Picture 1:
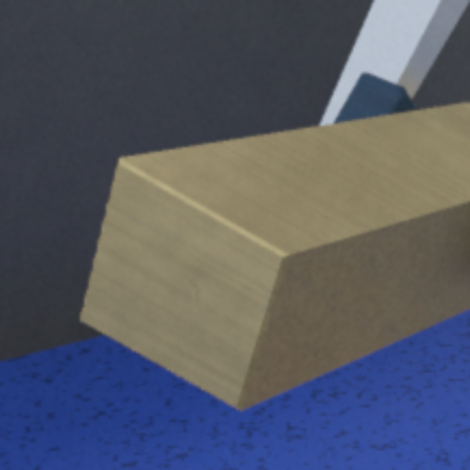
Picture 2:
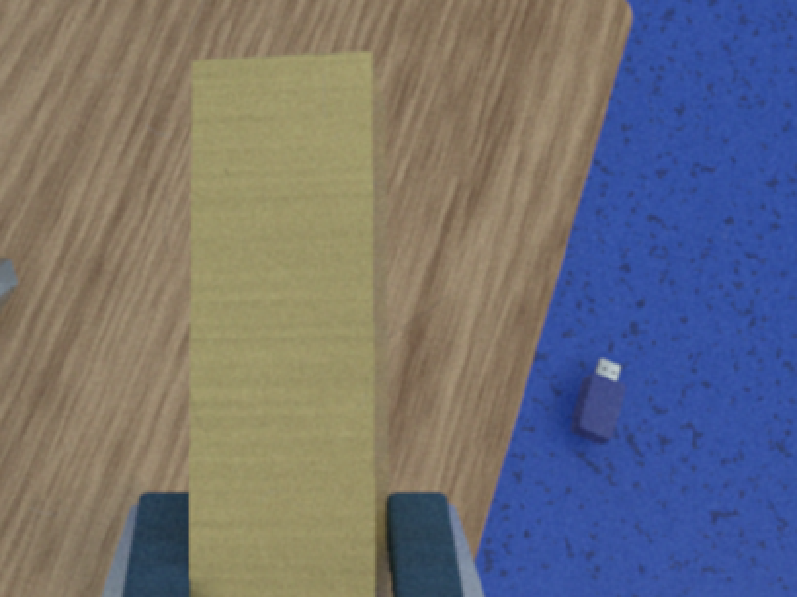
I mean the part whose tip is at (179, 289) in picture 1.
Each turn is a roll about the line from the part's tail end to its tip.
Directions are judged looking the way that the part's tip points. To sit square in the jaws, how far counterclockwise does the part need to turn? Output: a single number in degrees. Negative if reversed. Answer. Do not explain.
-9
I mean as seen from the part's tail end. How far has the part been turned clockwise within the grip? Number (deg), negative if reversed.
-9
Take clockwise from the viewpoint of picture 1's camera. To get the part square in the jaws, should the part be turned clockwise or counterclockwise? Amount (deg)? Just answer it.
counterclockwise, 9 degrees
